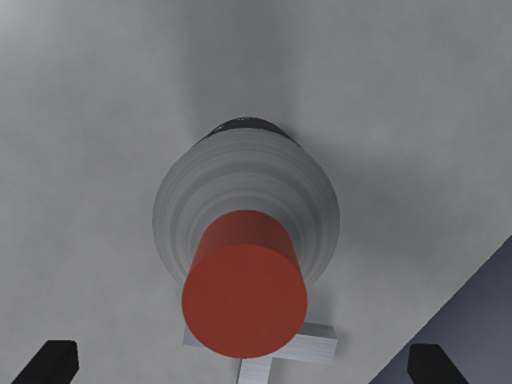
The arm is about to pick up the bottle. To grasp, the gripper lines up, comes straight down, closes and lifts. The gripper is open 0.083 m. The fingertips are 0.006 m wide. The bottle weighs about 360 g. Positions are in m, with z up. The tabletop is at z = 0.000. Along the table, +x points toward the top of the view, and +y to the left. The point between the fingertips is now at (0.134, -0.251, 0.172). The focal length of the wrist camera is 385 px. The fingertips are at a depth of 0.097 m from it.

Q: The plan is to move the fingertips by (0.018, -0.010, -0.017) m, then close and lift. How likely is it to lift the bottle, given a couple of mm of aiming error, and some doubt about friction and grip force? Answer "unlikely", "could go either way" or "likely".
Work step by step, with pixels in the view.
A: Open fingertips: (135, 260) and (424, 264)
Their height above the table: 0.154 m
Way in: clear.
The fingers overlap it by 0.025 m from their tips.
Width at the pads: 0.028 m
Once gripped, the pads press on it head-on.
Weight: about 360 g
Center of mass: (247, 192), 0.001 m horizontally from the middle of where it's gripped
The pads can hold that.
Answer: likely
